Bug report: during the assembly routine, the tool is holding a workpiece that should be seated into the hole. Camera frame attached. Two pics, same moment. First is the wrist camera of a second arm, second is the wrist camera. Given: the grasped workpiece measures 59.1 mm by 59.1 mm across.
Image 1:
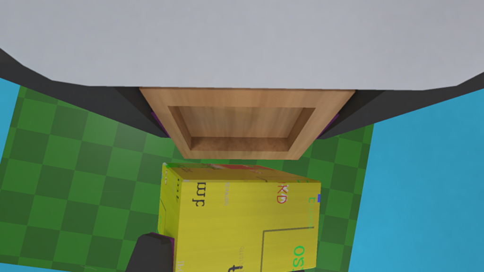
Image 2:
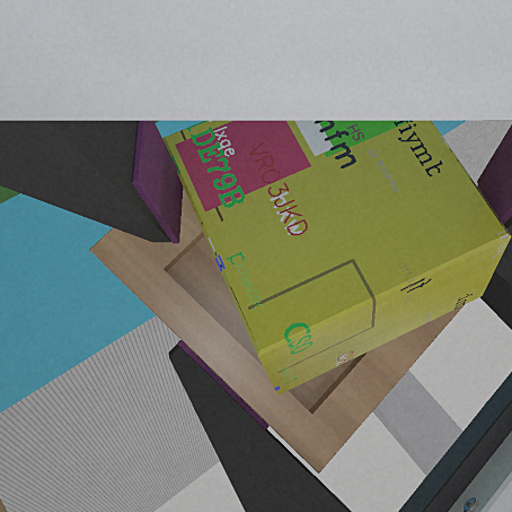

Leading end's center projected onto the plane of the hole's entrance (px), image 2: (321, 262)
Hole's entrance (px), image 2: (308, 268)

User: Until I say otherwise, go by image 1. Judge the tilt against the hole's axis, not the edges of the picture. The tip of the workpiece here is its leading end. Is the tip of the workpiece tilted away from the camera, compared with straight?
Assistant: No
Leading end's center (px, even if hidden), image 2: (332, 252)
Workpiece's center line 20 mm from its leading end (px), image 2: (330, 218)
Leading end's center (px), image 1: (232, 170)

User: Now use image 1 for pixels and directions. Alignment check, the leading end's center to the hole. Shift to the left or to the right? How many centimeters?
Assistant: 0.4 cm right

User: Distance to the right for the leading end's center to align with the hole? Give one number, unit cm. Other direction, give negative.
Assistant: 0.4

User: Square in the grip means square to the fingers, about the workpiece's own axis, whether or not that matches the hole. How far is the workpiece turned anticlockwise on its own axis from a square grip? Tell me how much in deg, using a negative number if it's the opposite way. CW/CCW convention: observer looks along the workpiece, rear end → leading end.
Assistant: 25

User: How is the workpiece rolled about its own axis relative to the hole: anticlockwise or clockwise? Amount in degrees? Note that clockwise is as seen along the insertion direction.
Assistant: 22° clockwise
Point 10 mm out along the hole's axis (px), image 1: (240, 151)
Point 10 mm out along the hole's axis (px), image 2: (313, 263)
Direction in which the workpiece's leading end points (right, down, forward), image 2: [0.05, 0.44, 0.90]
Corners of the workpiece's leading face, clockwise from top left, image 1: (164, 162), (258, 165), (318, 180), (183, 179)

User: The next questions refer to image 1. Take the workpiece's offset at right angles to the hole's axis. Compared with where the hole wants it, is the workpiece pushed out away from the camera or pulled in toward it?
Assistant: Pulled in

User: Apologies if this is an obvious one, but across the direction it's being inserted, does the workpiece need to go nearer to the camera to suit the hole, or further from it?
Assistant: further
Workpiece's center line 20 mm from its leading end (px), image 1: (229, 211)
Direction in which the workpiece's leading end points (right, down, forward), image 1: [0.07, -1.00, 0.02]
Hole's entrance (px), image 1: (240, 133)
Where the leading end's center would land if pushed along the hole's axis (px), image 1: (232, 132)

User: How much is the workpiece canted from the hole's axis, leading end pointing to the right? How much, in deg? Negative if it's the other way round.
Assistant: 3

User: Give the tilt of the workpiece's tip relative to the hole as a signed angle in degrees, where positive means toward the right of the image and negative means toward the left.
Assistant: +3°
